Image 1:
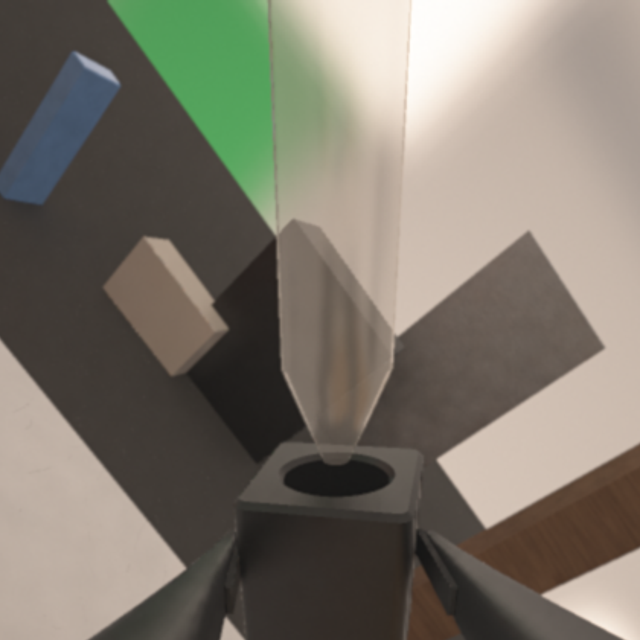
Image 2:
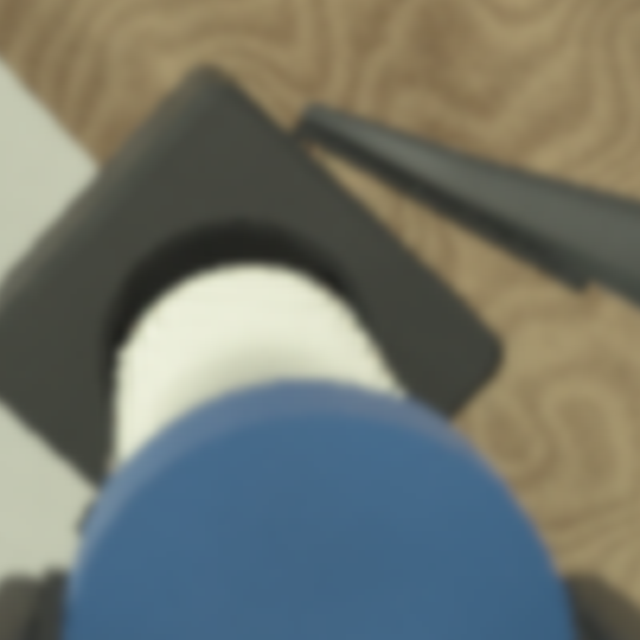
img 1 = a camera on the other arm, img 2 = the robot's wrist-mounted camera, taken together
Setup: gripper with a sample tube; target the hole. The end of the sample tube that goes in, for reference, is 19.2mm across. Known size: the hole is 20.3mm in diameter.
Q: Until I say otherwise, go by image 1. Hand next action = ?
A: It's lined up and straight, so guide it straight in.
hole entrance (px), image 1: (336, 472)
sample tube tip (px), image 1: (336, 460)
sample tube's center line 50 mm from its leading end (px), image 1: (338, 137)
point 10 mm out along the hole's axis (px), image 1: (336, 421)
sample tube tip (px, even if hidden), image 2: (239, 364)
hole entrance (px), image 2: (237, 359)
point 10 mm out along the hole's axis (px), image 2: (243, 380)
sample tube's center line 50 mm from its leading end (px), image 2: (274, 498)
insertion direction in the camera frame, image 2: [-0.02, -0.27, 0.96]
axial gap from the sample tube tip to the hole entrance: 2.6 mm
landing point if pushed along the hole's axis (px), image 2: (237, 359)
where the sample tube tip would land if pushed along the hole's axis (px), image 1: (336, 472)
